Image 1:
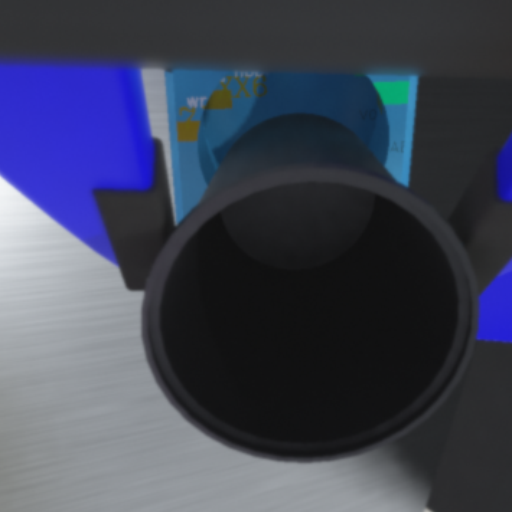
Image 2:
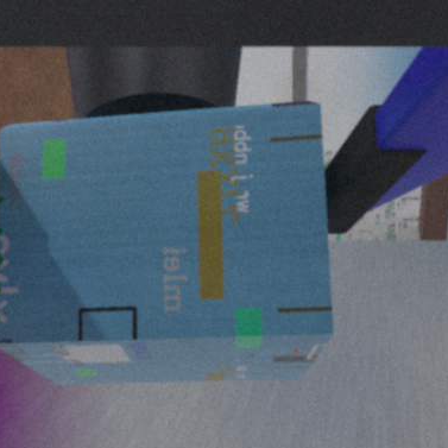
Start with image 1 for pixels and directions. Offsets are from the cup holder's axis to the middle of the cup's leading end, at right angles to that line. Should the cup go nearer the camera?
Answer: Yes

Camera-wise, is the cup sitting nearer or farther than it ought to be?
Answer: farther

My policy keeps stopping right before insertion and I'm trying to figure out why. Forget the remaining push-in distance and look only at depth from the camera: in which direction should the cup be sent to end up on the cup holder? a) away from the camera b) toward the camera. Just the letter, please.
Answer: b
